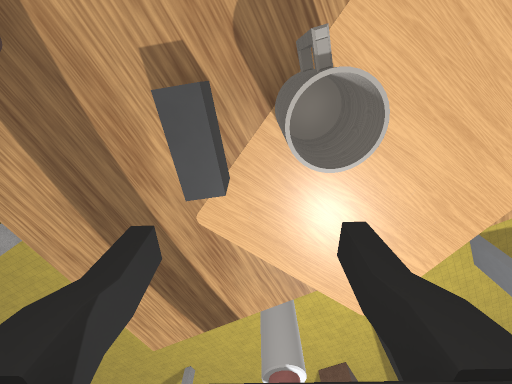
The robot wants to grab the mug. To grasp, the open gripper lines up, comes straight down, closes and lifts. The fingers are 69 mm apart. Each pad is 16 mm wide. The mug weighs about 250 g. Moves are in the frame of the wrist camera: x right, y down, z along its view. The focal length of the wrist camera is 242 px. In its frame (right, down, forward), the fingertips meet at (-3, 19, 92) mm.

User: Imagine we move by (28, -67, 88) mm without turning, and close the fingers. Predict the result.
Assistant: The fingers miss it, and close on air.

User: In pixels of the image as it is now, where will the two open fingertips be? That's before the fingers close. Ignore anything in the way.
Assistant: (243, 128) and (336, 126)

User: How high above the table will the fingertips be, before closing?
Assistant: 107 mm
